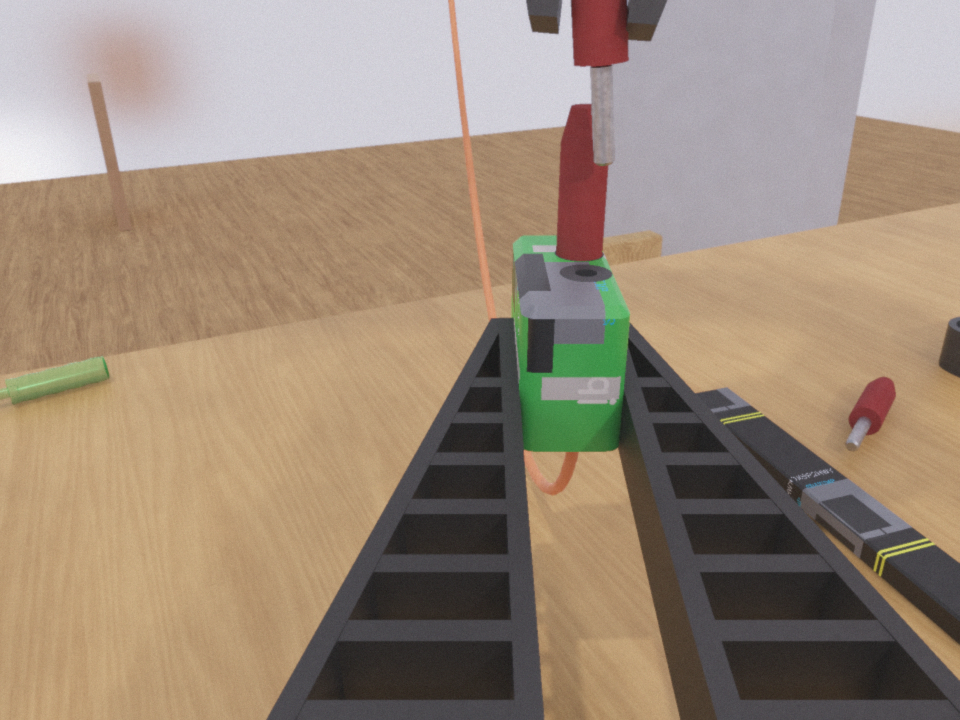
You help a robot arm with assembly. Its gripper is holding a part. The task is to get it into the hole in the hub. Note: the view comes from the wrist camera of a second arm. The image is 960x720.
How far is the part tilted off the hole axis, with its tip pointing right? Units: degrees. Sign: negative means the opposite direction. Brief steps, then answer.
Tip at (604, 164)
20 mm back along its center line: (600, 51)
If it were straight, that would be at (612, 50)
The difference has a component of 11.4 px left
At about 5.7 px/mm, that's 11.4 / 5.7 = 2.0 mm
Its tail end leans asin(2.0 / 20) = 6° that way, so its tip points right
Final answer: 6

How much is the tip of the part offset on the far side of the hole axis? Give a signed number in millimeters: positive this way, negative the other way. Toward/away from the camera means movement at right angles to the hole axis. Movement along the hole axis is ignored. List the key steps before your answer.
Tip at (604, 164), hole at (585, 273)
Gap along the axis ≈ 21.0 mm
Pushed straight in, it lands at (597, 270)
Its miss has a component of 3.2 px away from the camera
Scale that way ≈ 1.67 px/mm
Offset = 3.2 / 1.67 = 1.9 mm
Final answer: 1.9

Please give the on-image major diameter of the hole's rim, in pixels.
23 px

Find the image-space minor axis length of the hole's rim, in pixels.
8 px

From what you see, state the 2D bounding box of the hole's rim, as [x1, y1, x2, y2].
[574, 269, 597, 276]

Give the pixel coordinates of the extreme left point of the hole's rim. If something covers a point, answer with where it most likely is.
(574, 272)

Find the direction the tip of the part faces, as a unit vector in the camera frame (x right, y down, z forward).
[0.10, 0.90, 0.42]

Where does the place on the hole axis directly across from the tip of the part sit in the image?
(592, 166)
